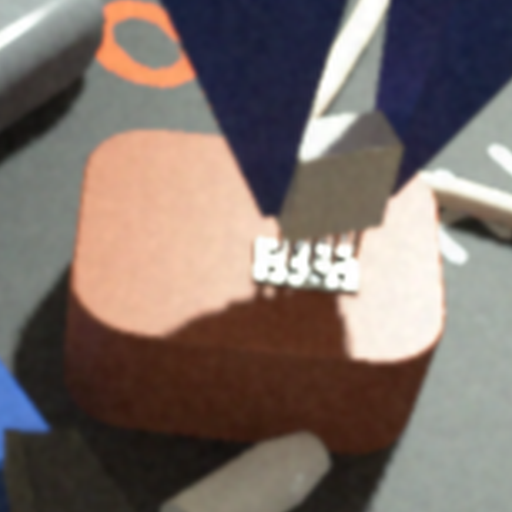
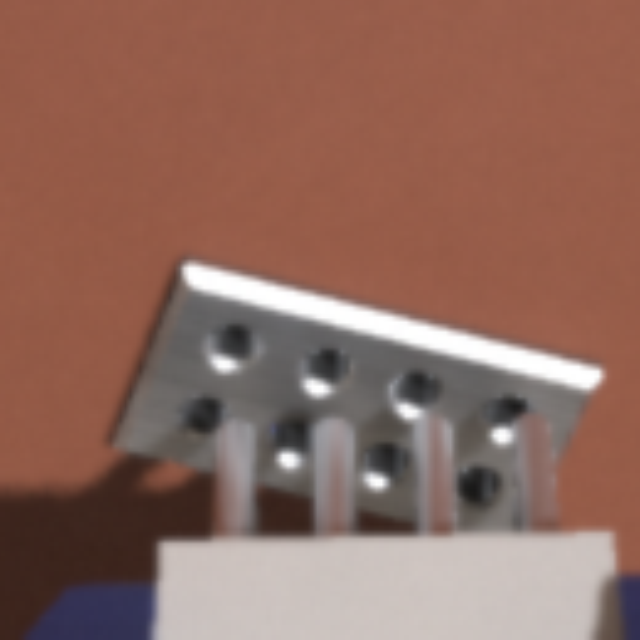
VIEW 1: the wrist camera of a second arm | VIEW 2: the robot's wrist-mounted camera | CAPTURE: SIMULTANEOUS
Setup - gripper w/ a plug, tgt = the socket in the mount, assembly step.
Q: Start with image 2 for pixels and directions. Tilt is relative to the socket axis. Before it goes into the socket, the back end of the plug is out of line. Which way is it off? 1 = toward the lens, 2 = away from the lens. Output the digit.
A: 1
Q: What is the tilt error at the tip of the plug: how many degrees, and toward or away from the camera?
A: 2° away from the camera
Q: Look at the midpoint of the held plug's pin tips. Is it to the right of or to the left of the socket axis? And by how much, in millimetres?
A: 0.9 mm right
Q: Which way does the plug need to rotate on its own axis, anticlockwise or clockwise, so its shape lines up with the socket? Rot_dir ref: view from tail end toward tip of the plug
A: Clockwise
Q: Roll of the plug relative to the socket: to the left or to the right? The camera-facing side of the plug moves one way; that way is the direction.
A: Left
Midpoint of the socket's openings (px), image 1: x=306, y=263
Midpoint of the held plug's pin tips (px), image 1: x=316, y=254
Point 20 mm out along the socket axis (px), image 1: x=330, y=170
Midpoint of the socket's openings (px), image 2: x=356, y=418
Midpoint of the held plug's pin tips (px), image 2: x=384, y=470
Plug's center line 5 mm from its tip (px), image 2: x=386, y=568
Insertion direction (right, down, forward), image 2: [0.00, -0.45, 0.90]
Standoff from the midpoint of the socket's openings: 2.3 mm
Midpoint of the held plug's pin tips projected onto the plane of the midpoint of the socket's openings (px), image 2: x=382, y=426
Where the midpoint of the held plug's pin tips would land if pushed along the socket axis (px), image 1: x=313, y=264
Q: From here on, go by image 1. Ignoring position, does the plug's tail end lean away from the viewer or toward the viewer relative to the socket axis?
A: Away
